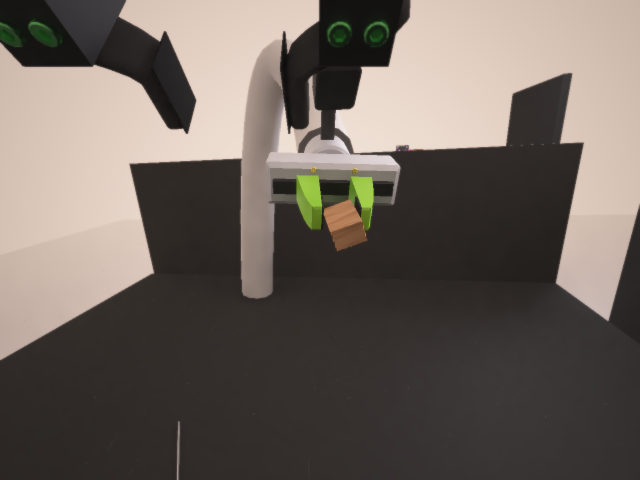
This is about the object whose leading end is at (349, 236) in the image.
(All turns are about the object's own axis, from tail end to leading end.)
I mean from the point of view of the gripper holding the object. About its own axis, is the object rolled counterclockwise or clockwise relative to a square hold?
Clockwise
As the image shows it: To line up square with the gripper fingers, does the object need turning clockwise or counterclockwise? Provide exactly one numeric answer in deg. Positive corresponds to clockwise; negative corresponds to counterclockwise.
20
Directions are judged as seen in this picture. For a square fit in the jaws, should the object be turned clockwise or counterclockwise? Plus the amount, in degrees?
Clockwise, 20°
